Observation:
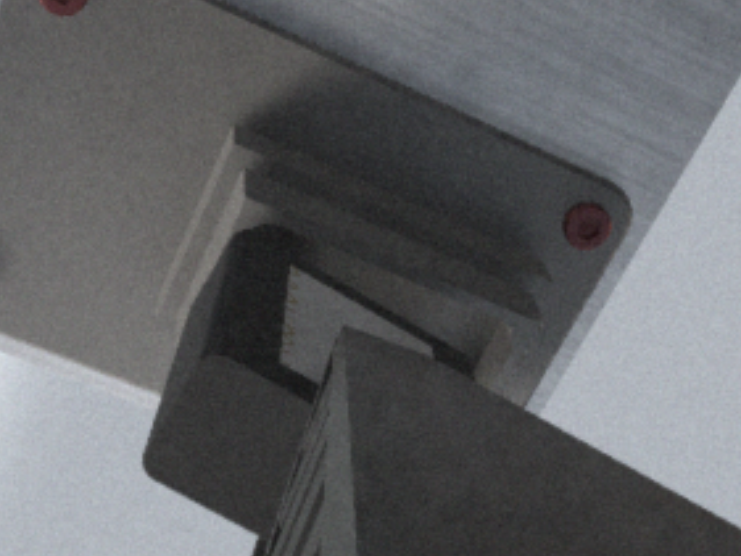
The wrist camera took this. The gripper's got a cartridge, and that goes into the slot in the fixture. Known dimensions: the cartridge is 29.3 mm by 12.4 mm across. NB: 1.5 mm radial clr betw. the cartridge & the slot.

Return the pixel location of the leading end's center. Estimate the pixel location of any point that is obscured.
(330, 341)
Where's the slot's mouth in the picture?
(360, 334)
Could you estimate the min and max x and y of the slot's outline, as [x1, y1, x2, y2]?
[195, 213, 524, 444]
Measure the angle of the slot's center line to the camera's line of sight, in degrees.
24°
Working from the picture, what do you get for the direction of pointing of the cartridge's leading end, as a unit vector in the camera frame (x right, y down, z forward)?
[0.01, -0.39, 0.92]
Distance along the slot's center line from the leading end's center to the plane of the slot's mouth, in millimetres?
1.8 mm
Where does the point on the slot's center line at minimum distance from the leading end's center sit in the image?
(362, 341)
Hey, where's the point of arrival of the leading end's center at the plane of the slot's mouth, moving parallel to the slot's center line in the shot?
(329, 334)
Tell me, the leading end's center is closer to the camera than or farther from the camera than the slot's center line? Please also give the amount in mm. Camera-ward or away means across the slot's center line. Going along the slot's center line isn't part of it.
Closer, 0.7 mm
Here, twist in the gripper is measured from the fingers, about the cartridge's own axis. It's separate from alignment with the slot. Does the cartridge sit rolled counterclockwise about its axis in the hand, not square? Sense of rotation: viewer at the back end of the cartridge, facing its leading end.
No
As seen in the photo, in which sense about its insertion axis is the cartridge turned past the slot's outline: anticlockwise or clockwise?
clockwise
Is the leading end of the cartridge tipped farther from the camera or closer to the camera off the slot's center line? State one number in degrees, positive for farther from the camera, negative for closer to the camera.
+6
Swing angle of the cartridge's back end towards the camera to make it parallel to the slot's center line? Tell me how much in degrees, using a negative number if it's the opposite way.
-6
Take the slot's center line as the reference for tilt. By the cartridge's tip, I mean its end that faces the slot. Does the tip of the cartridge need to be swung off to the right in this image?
No.
